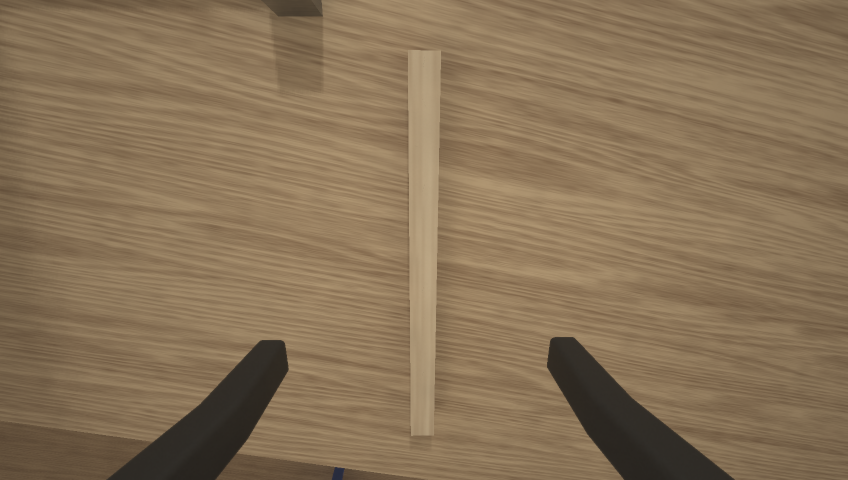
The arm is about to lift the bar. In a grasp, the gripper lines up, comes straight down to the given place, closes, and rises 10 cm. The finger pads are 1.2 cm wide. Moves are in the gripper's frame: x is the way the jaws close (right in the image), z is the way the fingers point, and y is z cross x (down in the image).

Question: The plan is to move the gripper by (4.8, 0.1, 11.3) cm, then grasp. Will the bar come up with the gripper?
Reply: No.
